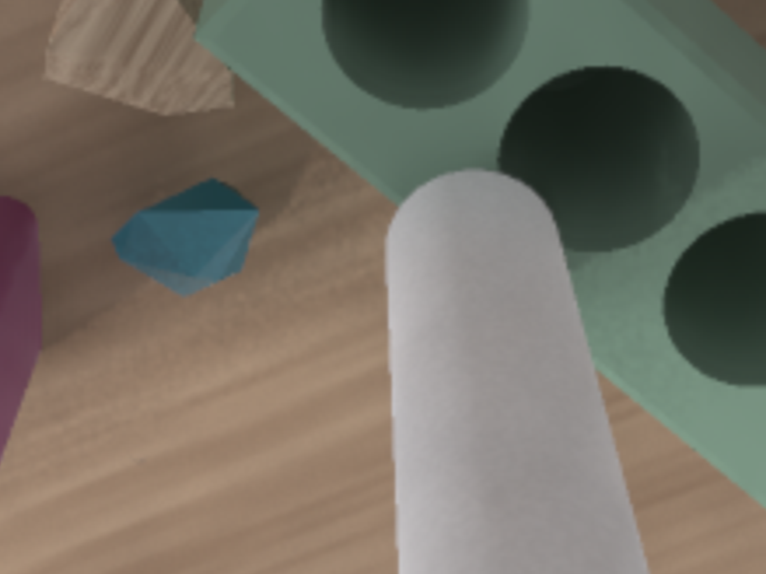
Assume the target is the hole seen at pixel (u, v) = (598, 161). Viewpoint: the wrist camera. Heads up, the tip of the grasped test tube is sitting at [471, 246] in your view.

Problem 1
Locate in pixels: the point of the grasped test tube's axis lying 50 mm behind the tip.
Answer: [507, 480]

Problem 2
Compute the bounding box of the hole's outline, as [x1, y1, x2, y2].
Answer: [498, 66, 699, 252]

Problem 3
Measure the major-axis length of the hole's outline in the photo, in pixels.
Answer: 203 px

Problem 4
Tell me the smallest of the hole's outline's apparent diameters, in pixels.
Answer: 184 px

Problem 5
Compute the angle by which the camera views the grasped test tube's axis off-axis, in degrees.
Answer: 26.0 deg

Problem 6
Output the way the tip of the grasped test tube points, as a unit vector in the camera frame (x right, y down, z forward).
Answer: [0.00, -0.33, 0.94]

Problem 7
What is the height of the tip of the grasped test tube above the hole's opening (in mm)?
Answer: 1.1 mm

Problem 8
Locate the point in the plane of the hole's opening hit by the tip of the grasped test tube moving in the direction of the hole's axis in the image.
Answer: [471, 242]

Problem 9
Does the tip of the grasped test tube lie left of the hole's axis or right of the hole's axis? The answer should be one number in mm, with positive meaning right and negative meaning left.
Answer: -17.3

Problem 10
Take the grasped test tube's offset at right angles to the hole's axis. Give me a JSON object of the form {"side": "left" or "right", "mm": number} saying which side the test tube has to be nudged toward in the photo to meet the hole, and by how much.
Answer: {"side": "right", "mm": 17.3}

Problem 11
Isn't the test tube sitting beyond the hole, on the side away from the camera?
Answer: Yes

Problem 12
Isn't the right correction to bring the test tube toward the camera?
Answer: Yes

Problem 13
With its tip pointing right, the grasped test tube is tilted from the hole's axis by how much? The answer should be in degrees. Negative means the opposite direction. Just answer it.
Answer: 0.0
